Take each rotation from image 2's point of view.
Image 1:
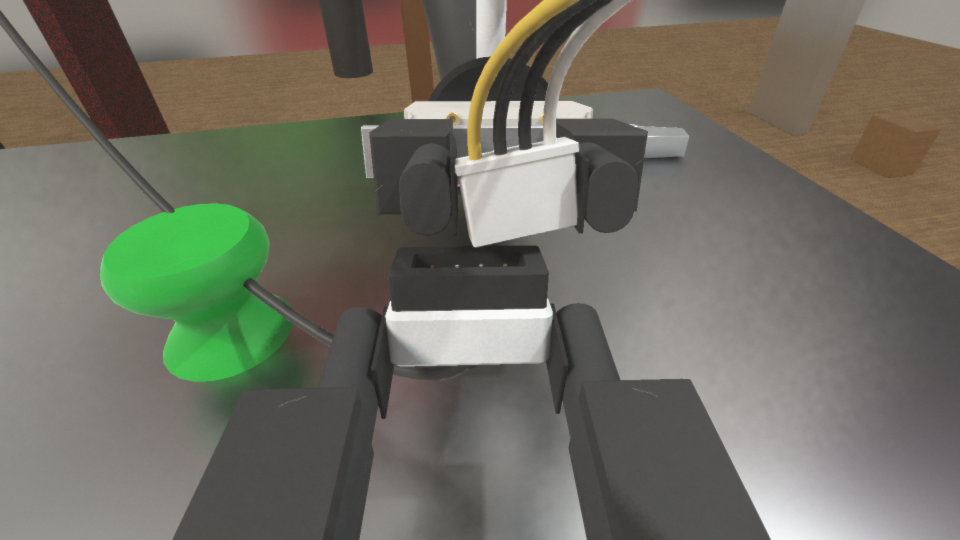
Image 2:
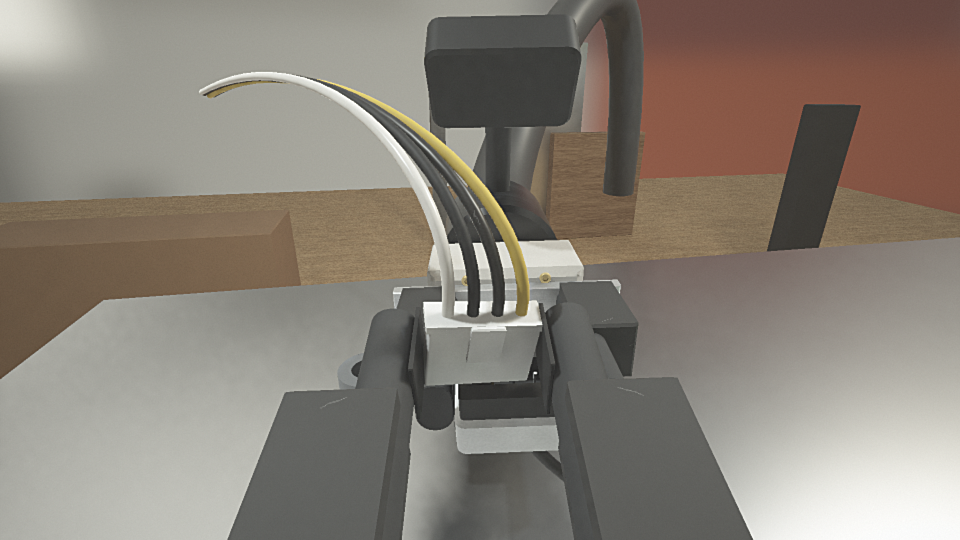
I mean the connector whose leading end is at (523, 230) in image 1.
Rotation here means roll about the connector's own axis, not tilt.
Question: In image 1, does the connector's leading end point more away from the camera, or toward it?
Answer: away
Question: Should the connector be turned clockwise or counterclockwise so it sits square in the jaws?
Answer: clockwise
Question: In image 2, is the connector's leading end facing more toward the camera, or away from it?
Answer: away
